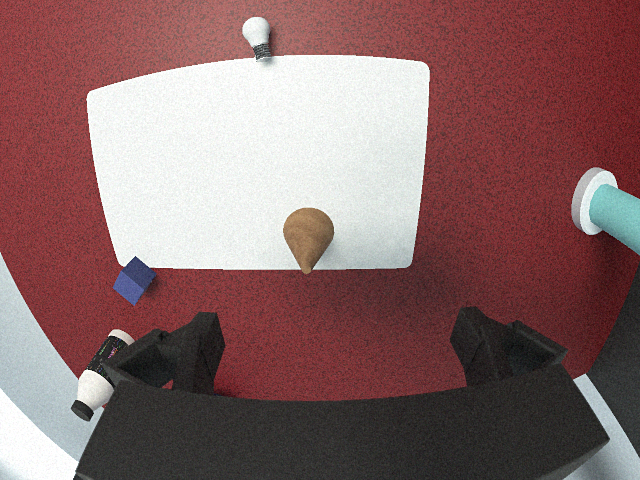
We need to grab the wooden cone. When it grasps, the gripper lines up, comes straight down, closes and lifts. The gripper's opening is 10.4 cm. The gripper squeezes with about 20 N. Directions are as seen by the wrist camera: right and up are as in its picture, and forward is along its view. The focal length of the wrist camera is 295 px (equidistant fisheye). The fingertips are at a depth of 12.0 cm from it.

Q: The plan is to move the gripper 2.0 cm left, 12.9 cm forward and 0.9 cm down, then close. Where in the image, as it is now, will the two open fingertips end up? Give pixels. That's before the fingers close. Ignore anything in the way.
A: [247, 295] and [367, 294]

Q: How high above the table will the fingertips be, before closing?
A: 6.3 cm

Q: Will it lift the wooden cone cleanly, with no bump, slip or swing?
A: No
